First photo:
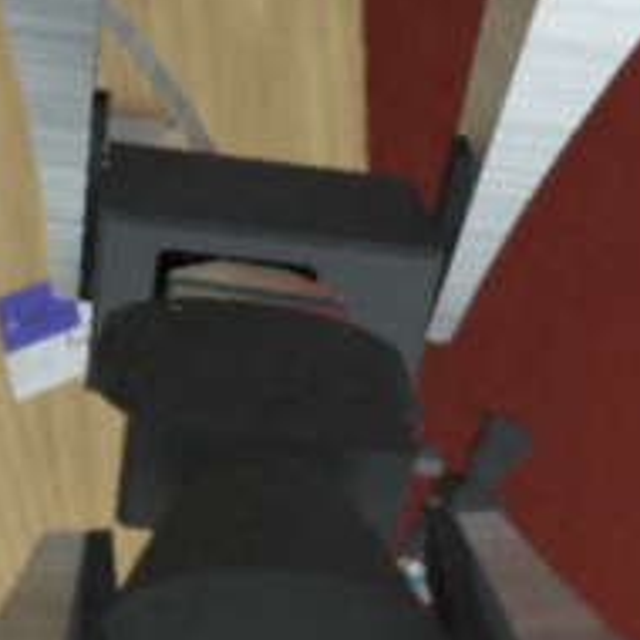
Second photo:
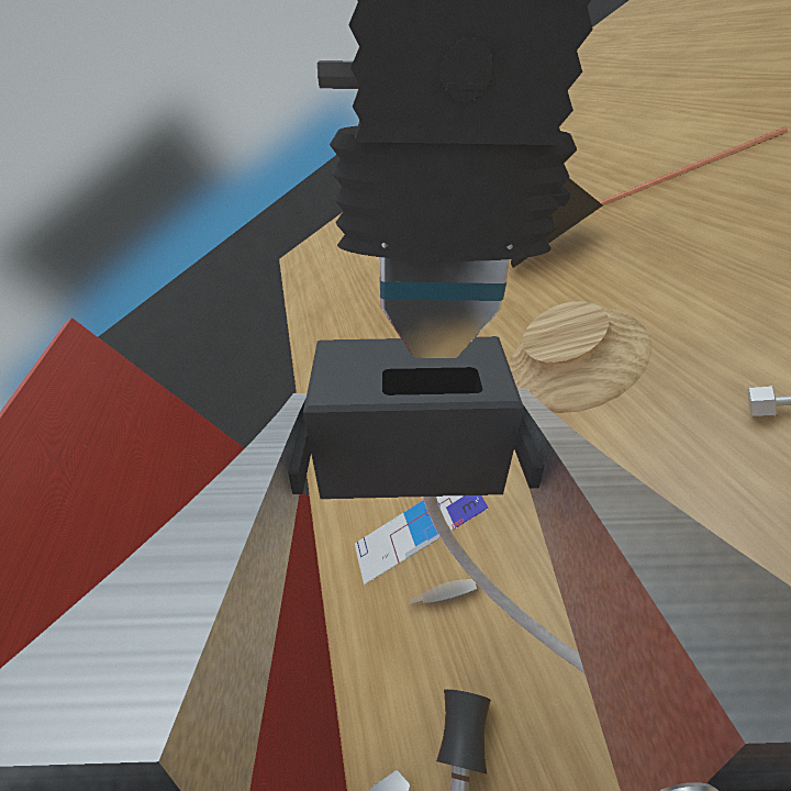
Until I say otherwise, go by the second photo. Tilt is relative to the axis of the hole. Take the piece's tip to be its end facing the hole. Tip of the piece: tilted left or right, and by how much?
Left by 2°

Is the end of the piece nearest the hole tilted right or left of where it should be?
left

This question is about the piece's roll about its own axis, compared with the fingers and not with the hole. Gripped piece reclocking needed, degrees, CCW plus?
+11°

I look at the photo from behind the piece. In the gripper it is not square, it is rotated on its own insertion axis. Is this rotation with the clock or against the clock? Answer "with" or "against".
with

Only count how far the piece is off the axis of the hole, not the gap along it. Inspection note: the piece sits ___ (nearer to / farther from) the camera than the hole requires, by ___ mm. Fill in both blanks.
Nearer to, 7.4 mm

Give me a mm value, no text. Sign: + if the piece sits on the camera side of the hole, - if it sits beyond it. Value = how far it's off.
7.4

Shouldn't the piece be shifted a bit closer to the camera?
No

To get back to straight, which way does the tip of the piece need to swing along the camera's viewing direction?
Toward the camera
